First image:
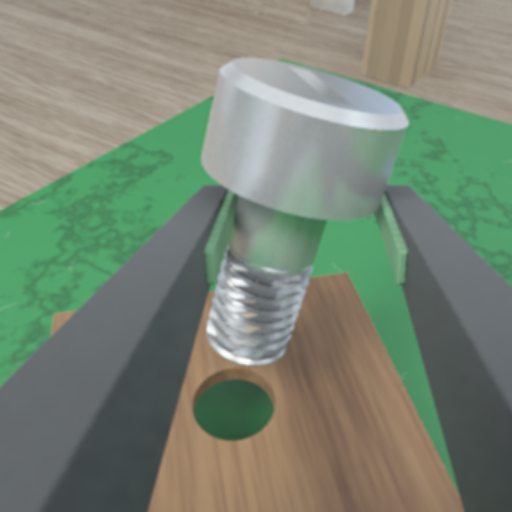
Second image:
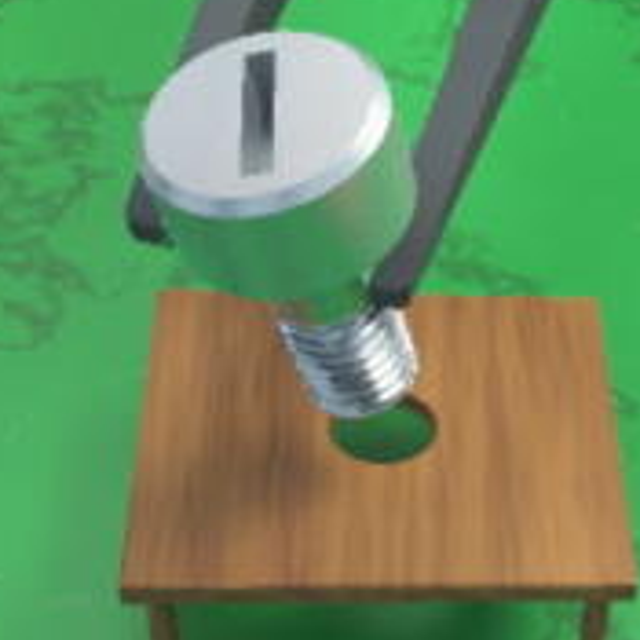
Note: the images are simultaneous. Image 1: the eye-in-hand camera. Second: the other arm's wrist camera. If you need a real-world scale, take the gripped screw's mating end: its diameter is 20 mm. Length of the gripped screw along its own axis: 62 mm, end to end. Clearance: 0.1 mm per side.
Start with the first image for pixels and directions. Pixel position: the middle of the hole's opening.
[234, 402]

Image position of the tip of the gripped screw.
[246, 339]

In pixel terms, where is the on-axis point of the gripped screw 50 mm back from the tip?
[301, 142]

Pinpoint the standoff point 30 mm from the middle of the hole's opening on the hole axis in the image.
[235, 317]

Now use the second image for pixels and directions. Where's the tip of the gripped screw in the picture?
[362, 376]

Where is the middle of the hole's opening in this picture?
[382, 425]

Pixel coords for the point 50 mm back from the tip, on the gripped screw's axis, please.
[281, 172]

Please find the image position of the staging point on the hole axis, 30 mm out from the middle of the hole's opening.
[384, 299]

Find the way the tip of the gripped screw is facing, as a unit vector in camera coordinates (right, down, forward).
[0.11, 0.55, 0.83]

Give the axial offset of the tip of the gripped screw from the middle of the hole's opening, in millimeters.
16.5 mm

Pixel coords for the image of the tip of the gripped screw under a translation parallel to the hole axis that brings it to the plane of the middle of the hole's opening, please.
[362, 443]

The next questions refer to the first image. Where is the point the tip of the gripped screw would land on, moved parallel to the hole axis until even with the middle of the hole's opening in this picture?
[245, 383]

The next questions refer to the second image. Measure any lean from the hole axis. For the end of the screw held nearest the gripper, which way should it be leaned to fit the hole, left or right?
right

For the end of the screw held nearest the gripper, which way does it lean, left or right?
left

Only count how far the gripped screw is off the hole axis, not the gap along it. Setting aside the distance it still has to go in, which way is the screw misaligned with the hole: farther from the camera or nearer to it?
Nearer

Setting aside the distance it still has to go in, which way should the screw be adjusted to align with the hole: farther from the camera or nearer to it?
Farther

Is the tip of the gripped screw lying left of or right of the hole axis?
left

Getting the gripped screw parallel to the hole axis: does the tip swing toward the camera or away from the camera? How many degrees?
toward, 9°

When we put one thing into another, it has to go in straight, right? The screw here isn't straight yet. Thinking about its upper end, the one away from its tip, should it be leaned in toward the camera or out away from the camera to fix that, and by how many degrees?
Out away from the camera, 9 degrees.

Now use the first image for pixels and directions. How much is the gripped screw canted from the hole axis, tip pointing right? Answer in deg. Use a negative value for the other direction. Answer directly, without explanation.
-12

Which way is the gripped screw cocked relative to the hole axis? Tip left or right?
left
